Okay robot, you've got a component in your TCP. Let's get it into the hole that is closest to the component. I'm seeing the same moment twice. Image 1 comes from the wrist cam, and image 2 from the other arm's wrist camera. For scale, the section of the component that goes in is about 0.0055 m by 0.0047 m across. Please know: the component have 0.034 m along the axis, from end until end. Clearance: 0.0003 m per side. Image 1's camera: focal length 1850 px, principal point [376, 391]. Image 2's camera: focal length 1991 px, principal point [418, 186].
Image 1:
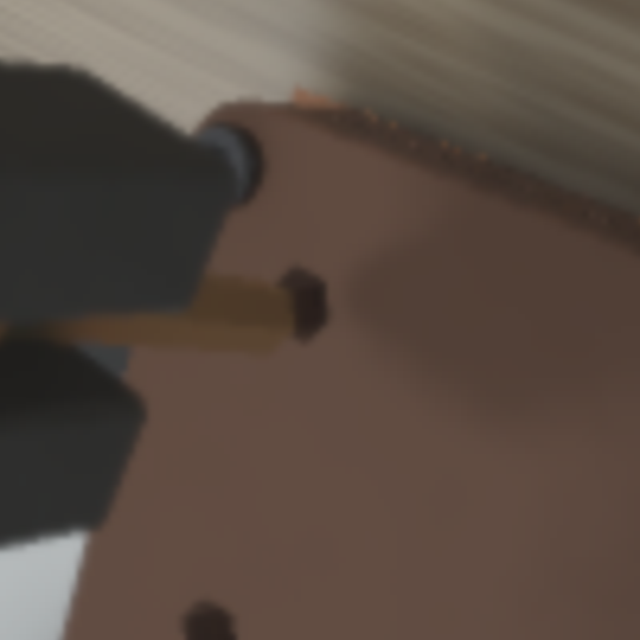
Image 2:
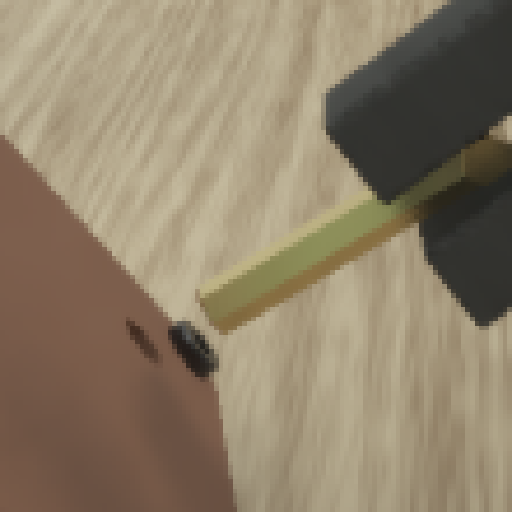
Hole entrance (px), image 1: [299, 304]
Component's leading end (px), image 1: [267, 317]
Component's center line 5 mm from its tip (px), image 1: [225, 313]
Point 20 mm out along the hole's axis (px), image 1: [115, 313]
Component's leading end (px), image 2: [209, 312]
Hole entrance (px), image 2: [143, 342]
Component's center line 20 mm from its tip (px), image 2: [386, 208]
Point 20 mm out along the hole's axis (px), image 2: [304, 222]
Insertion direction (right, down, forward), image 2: [-0.80, 0.60, 0.09]
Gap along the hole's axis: 7.6 mm
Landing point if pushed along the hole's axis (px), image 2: [147, 359]
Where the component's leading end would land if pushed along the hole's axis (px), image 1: [331, 313]
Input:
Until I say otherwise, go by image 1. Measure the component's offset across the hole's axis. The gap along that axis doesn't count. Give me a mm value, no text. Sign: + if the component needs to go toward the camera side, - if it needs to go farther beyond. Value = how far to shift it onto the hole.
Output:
-2.9
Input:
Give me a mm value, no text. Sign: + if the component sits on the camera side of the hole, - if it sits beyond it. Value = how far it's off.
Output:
2.9
